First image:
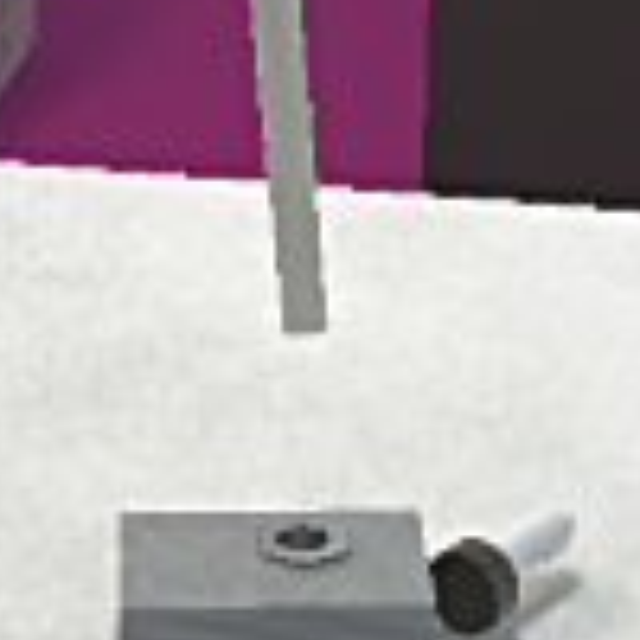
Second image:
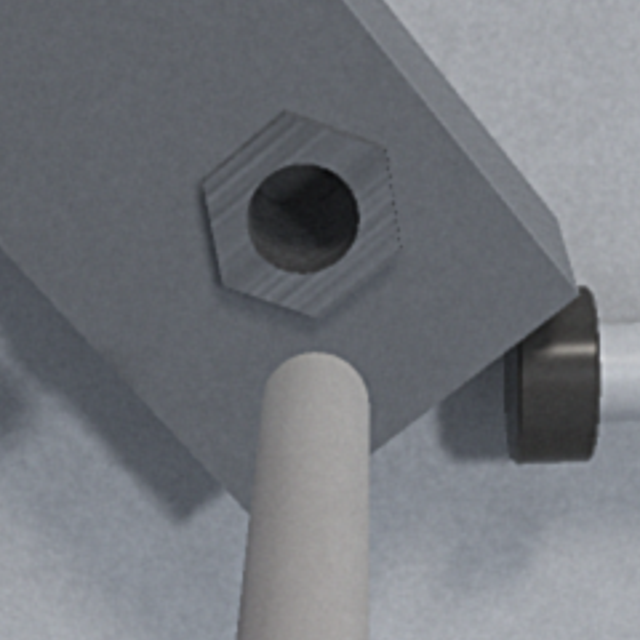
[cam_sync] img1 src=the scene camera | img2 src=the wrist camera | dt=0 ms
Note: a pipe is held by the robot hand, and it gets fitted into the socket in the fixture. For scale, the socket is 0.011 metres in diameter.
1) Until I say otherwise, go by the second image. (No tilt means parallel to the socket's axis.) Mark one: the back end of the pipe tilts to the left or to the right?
left

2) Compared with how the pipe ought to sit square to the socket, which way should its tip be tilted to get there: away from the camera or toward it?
Toward it

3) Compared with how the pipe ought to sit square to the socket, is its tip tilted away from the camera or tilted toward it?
Away from the camera
